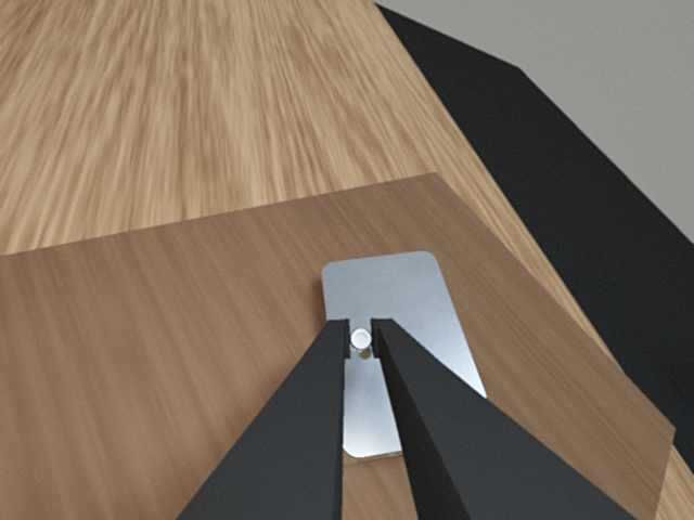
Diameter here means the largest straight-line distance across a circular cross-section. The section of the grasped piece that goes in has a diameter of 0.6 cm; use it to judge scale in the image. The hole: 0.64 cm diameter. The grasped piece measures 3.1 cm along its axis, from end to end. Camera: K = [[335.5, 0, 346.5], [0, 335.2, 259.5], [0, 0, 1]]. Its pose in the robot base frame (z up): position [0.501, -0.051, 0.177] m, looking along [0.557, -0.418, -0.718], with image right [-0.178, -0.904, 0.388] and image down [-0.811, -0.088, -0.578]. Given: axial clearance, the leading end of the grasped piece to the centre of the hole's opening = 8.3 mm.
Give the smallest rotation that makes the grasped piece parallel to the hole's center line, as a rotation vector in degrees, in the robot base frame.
[2, 14, -6]
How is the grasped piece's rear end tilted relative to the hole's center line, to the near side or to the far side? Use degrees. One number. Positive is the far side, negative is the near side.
-14.8
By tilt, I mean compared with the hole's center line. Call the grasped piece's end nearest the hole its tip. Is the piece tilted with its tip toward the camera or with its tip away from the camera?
It's tilted 14.8° with its tip away from the camera.
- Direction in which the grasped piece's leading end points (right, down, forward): [0.00, 0.35, 0.94]
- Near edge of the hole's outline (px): [364, 357]
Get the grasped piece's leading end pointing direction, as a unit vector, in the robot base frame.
[0.24, -0.42, -0.88]
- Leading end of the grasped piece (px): [358, 346]
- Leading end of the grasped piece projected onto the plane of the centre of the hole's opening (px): [358, 351]
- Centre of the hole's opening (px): [364, 351]
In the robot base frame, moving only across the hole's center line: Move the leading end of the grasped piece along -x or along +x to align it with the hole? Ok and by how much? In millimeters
1 mm -x
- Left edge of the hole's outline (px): [358, 351]
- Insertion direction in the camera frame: [0.02, 0.58, 0.82]
